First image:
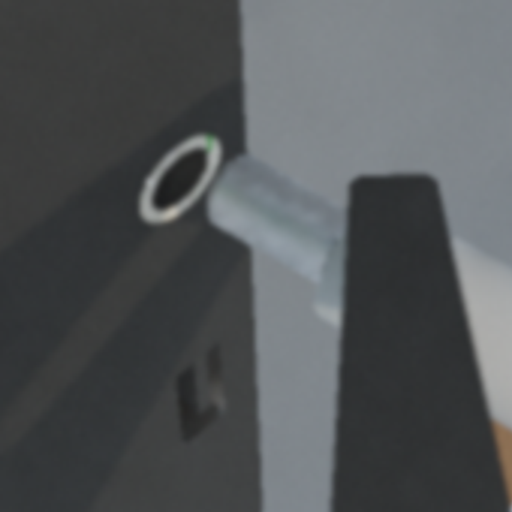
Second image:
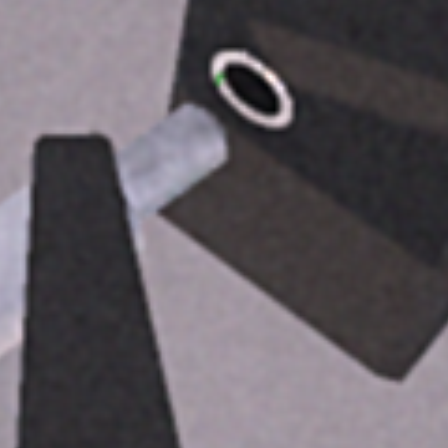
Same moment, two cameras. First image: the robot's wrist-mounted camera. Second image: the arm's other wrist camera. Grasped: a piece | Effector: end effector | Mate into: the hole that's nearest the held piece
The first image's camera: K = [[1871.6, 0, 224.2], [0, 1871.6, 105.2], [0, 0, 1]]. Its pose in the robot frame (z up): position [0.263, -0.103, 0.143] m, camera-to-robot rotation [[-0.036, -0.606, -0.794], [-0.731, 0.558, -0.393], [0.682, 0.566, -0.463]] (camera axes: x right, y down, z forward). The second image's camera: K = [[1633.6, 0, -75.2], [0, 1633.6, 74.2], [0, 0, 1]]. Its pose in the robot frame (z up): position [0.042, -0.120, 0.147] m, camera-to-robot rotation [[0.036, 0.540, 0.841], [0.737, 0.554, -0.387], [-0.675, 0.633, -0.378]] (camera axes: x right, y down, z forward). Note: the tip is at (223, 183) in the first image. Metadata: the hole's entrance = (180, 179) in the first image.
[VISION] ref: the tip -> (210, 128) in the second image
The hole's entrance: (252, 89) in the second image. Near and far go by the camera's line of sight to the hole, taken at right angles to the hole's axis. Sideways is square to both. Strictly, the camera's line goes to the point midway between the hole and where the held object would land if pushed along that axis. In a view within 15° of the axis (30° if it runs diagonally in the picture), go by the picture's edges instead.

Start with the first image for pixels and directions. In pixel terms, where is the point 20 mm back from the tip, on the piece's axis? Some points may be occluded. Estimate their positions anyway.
(465, 321)

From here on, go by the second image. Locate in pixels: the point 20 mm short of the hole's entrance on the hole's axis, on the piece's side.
(92, 259)

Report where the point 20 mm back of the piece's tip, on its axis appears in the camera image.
(14, 268)

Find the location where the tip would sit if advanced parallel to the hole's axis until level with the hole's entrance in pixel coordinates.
(239, 98)

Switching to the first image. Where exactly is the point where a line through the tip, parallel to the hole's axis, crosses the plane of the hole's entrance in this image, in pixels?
(187, 153)

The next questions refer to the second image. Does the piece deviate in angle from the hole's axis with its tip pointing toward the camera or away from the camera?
toward

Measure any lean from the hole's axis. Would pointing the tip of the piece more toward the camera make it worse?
Yes

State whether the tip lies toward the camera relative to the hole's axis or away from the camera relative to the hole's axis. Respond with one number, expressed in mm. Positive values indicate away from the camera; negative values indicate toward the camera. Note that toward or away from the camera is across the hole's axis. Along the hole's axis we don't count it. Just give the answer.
2.5

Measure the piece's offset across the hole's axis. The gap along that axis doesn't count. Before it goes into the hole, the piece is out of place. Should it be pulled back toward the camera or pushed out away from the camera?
Pulled back

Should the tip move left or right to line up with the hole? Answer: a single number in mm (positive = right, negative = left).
0.3

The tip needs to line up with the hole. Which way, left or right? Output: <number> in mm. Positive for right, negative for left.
0.3

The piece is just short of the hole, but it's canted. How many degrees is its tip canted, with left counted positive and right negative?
-10°

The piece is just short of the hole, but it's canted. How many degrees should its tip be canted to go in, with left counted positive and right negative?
+10°
